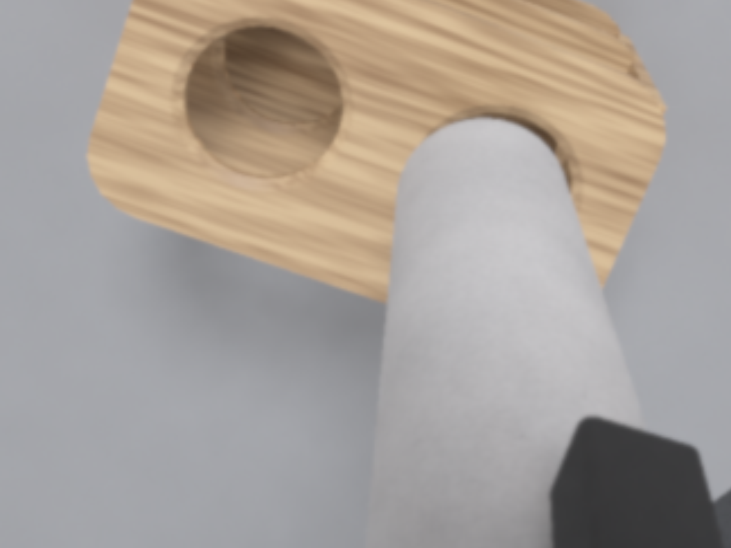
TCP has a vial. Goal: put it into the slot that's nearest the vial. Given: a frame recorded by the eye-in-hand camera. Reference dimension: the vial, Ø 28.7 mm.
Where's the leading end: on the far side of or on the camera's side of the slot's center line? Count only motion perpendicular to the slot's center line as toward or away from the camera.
camera's side

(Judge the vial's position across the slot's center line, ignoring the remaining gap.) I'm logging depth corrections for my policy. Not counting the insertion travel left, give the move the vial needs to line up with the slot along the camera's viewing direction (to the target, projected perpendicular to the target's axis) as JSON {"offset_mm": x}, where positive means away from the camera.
{"offset_mm": 6.7}

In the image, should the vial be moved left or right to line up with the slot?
Right

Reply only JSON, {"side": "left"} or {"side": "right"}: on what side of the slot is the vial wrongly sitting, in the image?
{"side": "left"}

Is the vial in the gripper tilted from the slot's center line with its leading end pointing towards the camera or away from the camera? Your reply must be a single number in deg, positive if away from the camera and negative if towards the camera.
1
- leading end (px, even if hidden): [482, 198]
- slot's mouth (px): [494, 189]
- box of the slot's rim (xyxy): [417, 115, 572, 261]
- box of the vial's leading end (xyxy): [405, 125, 558, 269]
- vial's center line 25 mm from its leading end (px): [488, 257]
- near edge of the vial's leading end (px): [480, 125]
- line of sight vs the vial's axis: 20°
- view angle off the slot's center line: 20°
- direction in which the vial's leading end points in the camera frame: [-0.06, -0.25, 0.97]
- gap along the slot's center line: 22.1 mm
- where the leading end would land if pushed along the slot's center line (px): [481, 155]
